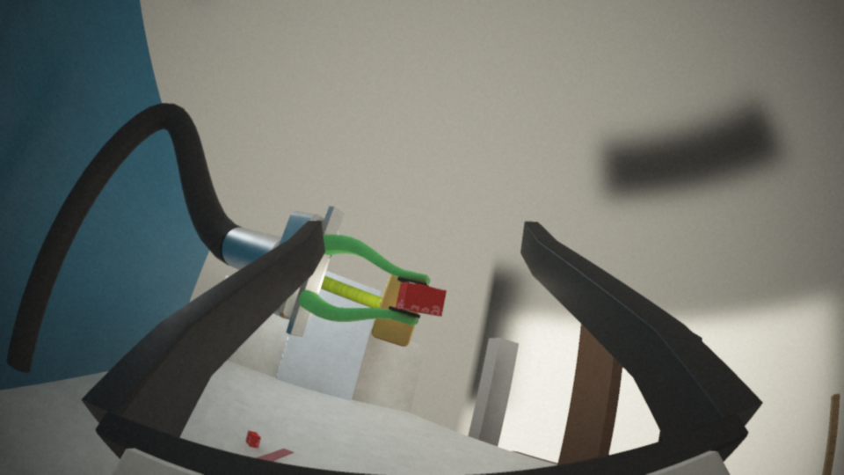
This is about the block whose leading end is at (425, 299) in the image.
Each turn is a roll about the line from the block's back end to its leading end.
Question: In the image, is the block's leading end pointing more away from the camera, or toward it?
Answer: Toward
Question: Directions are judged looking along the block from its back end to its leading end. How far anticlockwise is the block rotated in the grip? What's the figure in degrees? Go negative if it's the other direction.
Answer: -5
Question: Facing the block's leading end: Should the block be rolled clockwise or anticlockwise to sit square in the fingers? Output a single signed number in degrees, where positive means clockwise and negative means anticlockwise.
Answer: 5
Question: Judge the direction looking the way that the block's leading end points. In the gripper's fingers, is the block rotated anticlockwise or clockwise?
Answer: Clockwise
